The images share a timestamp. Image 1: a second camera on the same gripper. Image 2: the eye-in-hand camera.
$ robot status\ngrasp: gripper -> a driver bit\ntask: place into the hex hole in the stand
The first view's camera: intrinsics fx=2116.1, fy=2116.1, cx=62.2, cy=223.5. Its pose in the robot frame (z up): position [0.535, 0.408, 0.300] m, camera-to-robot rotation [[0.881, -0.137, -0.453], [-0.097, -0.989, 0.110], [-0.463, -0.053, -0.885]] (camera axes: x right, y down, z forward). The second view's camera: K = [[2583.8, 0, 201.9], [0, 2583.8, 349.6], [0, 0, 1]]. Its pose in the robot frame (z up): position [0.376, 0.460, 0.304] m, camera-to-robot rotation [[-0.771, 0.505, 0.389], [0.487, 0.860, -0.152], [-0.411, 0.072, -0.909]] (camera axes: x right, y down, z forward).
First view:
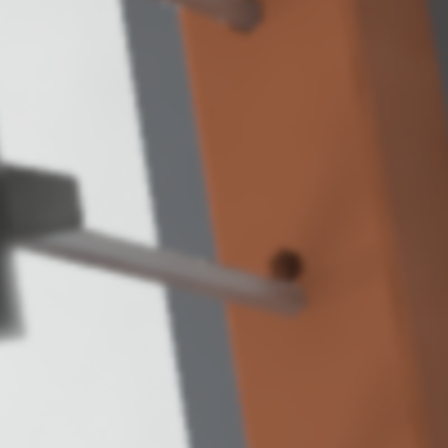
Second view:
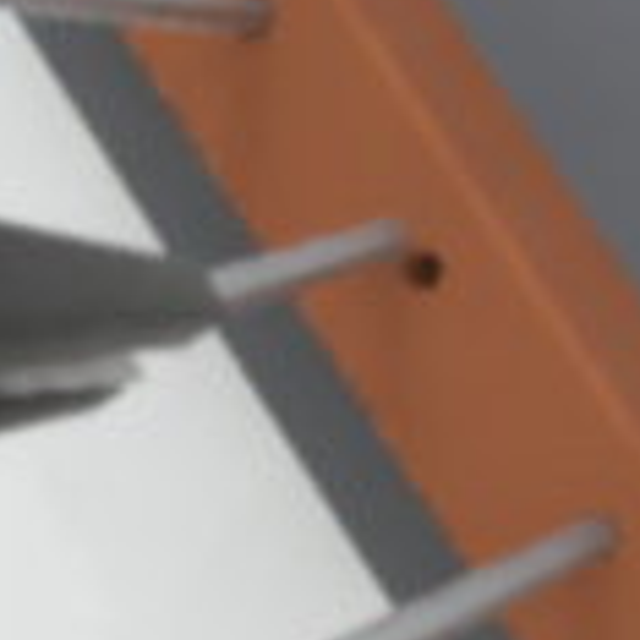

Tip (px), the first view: (292, 301)
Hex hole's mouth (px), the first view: (286, 266)
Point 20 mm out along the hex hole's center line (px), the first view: (214, 259)
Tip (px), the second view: (394, 237)
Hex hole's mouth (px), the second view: (421, 270)
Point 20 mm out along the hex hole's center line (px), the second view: (342, 281)
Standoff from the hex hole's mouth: 0.3 mm
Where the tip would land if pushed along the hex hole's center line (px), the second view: (395, 237)
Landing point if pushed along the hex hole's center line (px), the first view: (293, 301)
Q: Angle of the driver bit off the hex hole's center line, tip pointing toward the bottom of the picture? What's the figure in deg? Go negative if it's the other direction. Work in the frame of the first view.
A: 4
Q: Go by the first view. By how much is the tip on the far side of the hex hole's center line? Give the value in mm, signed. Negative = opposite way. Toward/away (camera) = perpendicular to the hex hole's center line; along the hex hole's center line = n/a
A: -1.2
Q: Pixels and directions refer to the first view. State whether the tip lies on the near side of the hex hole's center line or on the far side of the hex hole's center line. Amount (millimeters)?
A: Near side, 1.2 mm
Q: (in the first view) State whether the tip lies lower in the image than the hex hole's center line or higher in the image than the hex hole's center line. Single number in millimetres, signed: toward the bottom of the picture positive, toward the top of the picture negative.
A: 3.8
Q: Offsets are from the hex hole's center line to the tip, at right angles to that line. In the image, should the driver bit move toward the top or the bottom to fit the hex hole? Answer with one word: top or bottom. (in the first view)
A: top
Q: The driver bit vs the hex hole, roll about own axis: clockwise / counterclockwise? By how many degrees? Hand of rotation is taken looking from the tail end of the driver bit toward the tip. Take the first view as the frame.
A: Unclear from this view: somewhere between 19 deg clockwise and 14 deg counterclockwise. A closer look or another angle would help.
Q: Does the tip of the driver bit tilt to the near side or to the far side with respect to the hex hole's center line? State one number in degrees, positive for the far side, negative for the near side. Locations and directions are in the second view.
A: 2
